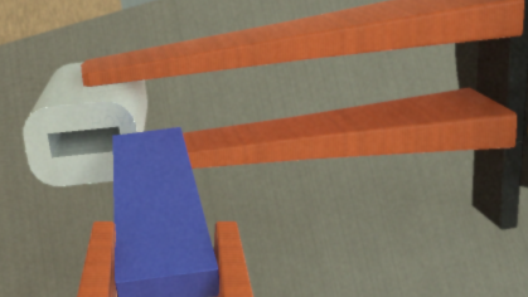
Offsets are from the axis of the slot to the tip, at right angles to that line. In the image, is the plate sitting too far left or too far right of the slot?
Right
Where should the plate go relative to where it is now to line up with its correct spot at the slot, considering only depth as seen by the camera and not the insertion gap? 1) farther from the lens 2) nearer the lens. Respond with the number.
1
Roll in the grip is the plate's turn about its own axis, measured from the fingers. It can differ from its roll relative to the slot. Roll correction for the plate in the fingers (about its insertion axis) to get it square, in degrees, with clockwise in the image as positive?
6°
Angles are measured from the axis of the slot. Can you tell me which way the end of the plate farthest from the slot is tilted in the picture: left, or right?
Right
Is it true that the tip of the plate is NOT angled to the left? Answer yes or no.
no
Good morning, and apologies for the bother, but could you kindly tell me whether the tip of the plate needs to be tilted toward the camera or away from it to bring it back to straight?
Toward
